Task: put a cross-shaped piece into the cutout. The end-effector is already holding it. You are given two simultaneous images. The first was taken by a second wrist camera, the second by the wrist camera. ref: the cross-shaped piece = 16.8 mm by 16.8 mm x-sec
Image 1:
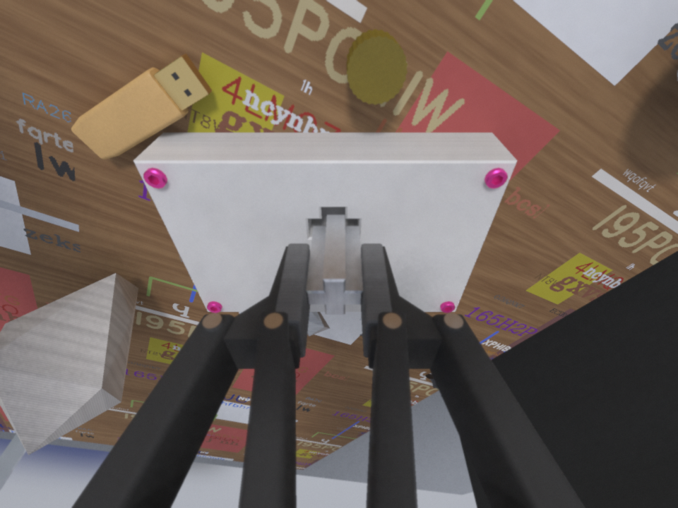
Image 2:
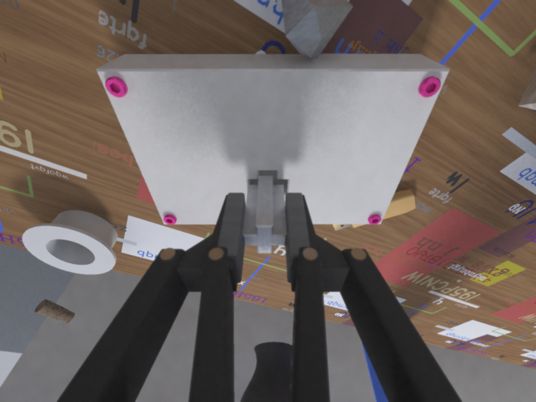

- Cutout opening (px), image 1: [333, 229]
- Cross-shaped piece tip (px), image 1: [336, 232]
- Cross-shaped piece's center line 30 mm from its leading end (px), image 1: [334, 294]
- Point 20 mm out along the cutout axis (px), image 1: [332, 266]
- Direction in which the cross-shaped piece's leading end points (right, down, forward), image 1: [0.00, -0.69, 0.73]
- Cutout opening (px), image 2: [268, 187]
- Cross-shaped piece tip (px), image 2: [265, 189]
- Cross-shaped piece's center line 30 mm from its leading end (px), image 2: [264, 237]
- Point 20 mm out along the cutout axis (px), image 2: [267, 216]
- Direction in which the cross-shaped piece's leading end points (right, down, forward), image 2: [0.00, -0.67, 0.74]
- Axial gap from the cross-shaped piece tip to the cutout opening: 1.6 mm
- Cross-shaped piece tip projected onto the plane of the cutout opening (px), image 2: [265, 187]
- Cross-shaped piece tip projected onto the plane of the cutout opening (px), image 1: [336, 229]
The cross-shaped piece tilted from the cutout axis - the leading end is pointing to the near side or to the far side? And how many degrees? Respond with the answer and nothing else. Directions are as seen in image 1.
0°
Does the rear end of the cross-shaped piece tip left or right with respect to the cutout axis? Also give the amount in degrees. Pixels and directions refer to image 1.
0°
